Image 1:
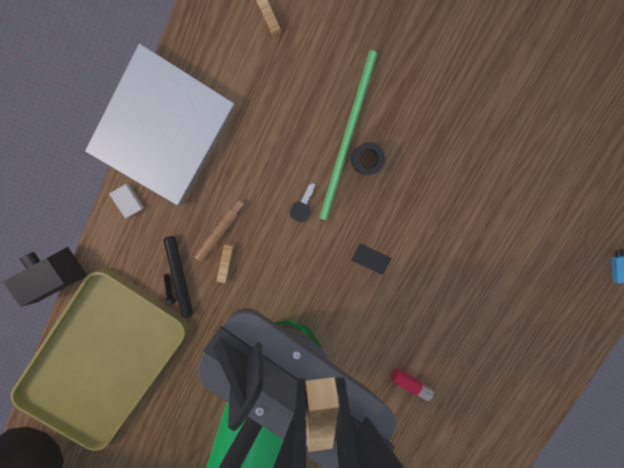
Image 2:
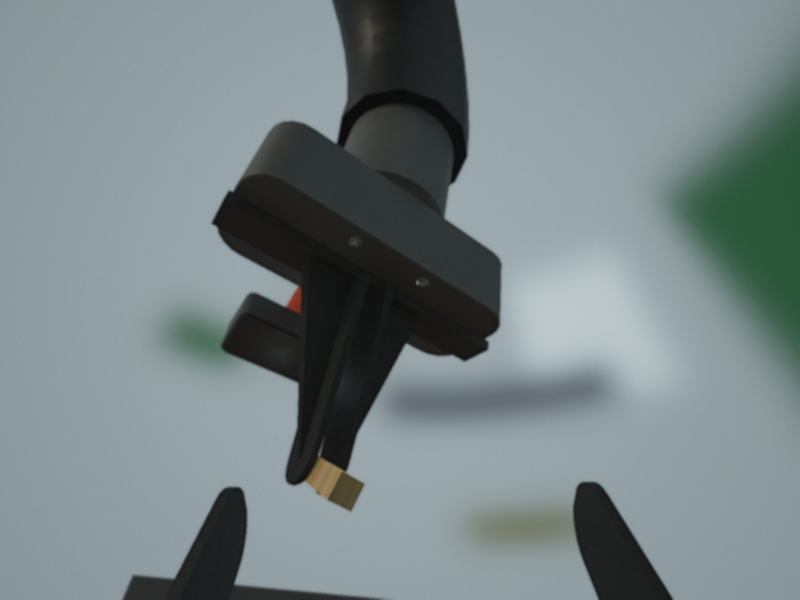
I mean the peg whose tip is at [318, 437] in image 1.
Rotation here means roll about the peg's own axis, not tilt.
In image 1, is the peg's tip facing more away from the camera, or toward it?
away

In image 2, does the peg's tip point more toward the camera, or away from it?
toward

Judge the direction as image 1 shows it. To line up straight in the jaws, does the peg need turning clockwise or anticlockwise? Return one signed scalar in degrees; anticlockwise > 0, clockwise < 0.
-7
